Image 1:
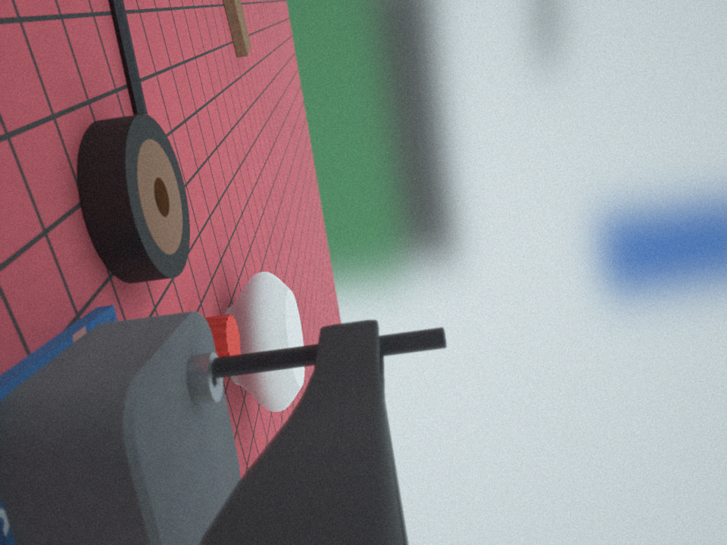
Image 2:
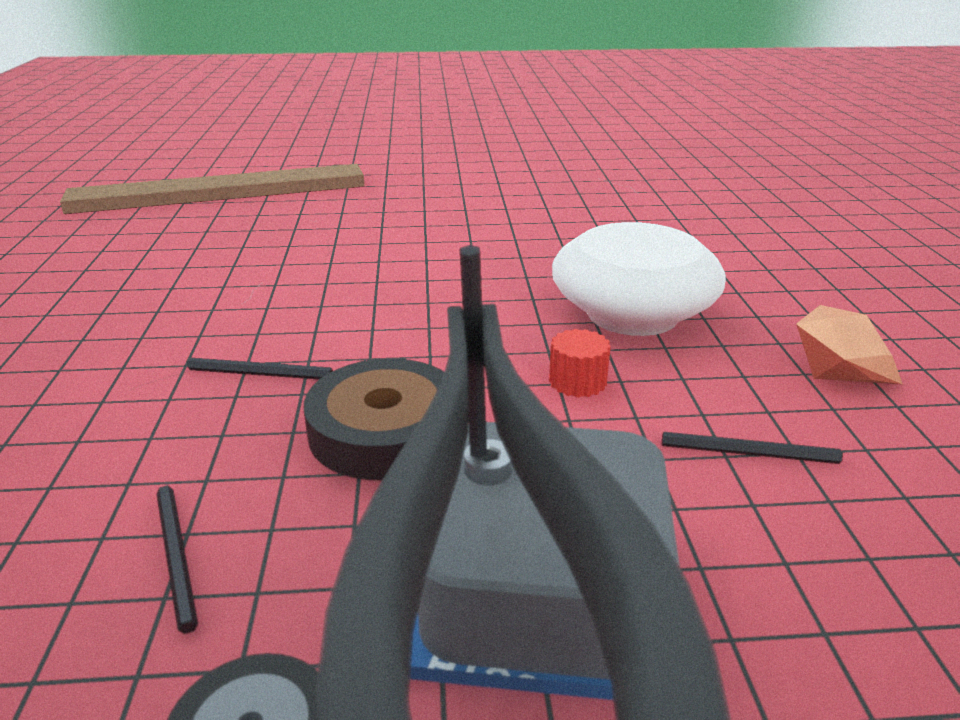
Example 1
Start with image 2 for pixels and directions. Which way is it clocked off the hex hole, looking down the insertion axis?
Counterclockwise
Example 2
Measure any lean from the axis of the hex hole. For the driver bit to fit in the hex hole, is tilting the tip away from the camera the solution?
No
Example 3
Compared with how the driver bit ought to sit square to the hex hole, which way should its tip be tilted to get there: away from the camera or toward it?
Toward it
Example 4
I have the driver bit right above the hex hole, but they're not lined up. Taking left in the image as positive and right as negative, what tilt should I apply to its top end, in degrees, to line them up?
-2°
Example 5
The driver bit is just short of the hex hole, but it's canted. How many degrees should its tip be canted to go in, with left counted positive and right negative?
+2°
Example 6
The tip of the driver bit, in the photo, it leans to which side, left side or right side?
right
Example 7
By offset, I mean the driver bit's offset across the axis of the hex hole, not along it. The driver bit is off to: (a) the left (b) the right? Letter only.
a
